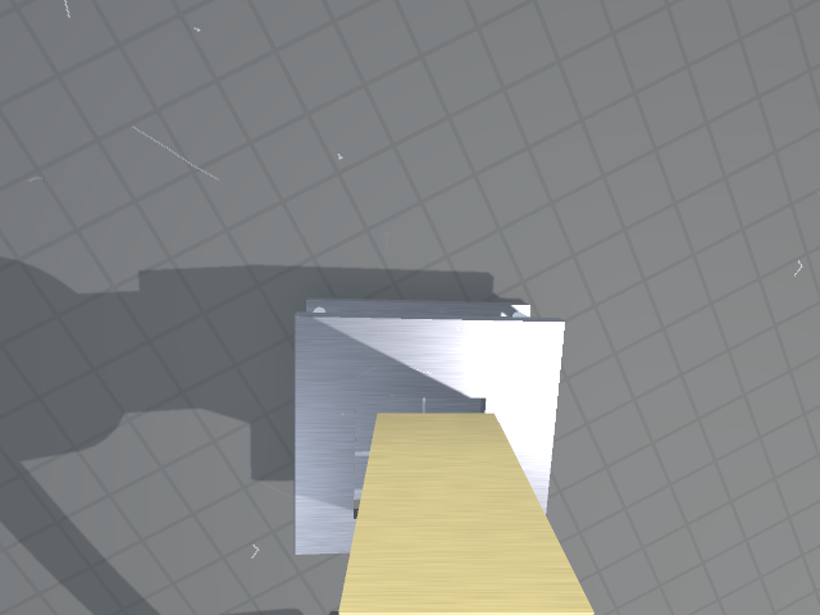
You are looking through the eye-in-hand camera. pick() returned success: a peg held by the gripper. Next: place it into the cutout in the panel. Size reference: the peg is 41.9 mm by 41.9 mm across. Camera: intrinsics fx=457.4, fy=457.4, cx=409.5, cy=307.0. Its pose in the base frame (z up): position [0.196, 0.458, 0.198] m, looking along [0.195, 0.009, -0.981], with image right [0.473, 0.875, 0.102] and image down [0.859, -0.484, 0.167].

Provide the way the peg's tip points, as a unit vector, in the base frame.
[0.08, 0.07, -0.99]
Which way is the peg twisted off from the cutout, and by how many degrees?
Counterclockwise, 2°
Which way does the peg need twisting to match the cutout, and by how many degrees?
Clockwise, 2°
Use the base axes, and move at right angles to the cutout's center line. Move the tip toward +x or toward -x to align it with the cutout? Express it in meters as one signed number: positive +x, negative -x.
-0.0045
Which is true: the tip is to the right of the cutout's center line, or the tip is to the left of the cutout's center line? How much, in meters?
0.0048 m right
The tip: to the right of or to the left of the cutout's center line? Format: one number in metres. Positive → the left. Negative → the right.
-0.0048
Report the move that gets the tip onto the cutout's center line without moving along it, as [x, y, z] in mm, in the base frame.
[-4.5, -3.9, 0.0]
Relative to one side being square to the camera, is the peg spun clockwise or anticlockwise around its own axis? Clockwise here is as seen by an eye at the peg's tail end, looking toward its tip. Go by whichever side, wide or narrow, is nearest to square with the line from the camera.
clockwise
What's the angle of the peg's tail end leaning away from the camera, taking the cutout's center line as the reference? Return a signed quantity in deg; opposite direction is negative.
-3
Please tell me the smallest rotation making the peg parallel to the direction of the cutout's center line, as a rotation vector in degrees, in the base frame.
[-4, 4, 0]
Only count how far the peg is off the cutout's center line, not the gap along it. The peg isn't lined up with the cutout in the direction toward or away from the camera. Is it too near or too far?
Too far
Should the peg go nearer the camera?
Yes
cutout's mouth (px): (419, 458)
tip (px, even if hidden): (435, 467)
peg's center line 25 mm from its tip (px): (439, 505)
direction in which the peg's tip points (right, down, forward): [0.00, -0.14, 0.99]
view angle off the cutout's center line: 29°
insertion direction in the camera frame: [-0.10, -0.17, 0.98]
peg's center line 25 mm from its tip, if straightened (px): (447, 507)
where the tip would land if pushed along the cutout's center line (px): (434, 463)
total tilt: 6°
